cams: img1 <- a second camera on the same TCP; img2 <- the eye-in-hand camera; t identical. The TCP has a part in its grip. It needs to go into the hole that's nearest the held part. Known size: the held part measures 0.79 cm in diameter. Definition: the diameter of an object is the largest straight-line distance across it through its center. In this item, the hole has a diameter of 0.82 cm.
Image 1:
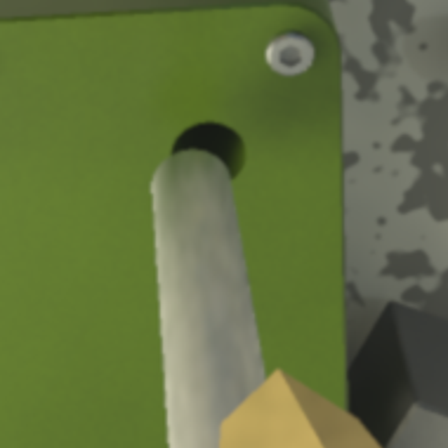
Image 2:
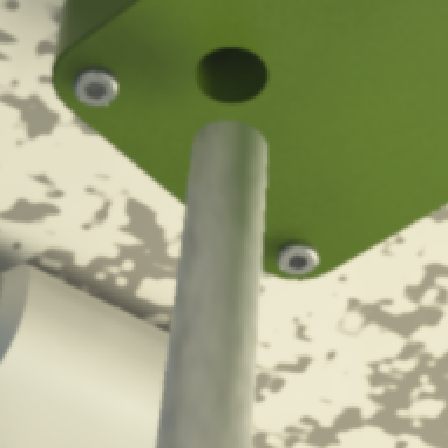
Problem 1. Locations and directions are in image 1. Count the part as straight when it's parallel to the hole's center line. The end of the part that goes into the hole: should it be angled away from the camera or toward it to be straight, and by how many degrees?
Toward the camera, 2°

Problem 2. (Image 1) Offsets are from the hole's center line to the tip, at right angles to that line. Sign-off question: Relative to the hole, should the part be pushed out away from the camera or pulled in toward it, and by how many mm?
Out away from the camera, 1.9 mm

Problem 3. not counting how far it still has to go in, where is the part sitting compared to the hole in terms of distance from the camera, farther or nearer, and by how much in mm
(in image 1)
nearer, 1.9 mm

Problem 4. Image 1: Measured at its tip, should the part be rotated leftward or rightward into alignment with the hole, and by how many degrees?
Rightward, 2°

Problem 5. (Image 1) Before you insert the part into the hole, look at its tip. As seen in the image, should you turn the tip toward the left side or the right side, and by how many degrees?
The right side, 2 degrees

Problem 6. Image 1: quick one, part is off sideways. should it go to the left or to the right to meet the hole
to the right

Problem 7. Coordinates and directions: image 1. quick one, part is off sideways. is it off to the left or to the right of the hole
to the left

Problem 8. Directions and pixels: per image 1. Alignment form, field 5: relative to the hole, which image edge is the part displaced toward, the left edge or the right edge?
Left edge
